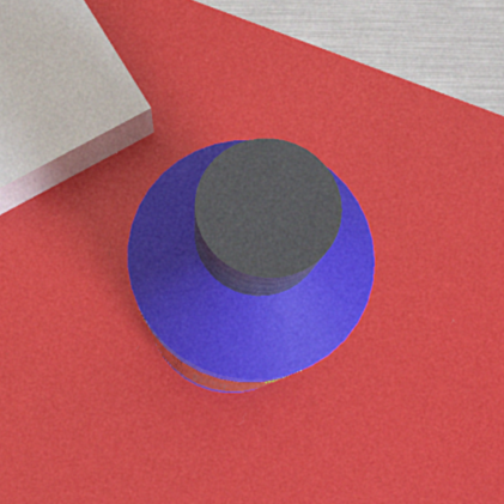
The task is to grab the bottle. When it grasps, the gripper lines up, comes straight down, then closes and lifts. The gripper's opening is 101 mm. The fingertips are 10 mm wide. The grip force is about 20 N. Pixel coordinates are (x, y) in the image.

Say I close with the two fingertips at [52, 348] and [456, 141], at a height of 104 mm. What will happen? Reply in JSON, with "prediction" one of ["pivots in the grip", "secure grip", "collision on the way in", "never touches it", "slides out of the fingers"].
{"prediction": "secure grip"}
